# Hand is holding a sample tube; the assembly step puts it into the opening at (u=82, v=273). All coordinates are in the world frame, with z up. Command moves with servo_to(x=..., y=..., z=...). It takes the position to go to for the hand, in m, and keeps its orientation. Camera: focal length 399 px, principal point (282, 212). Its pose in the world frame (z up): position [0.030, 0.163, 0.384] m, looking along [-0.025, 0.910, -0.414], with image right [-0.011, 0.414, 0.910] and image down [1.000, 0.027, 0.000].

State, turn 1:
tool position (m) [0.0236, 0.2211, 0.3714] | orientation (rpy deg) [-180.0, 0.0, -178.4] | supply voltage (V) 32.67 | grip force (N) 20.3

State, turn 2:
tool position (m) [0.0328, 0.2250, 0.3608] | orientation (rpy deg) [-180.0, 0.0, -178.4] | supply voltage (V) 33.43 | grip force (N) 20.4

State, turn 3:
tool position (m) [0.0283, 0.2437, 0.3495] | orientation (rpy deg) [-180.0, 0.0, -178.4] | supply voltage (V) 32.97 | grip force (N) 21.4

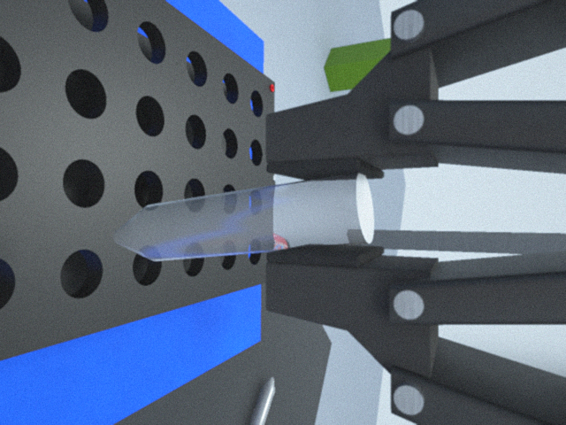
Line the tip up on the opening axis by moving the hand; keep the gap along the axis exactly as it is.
servo_to(x=0.0405, y=0.2522, z=0.3495)
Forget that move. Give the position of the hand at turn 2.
[0.0328, 0.2250, 0.3608]
